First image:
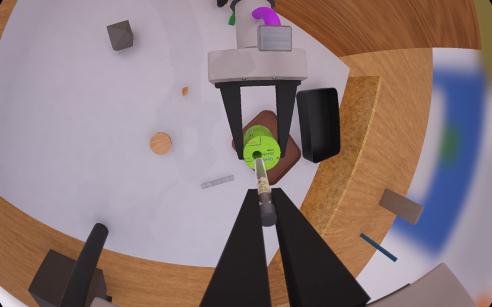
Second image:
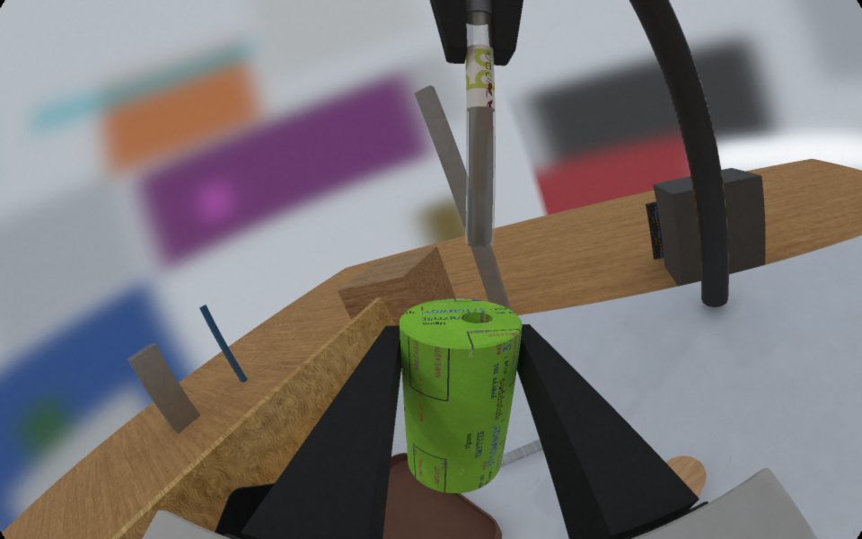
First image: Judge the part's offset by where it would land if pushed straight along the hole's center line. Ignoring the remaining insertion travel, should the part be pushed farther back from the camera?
Yes.
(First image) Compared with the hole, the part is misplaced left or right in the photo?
Right
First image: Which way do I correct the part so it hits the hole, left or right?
left
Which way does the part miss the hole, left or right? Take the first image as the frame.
right
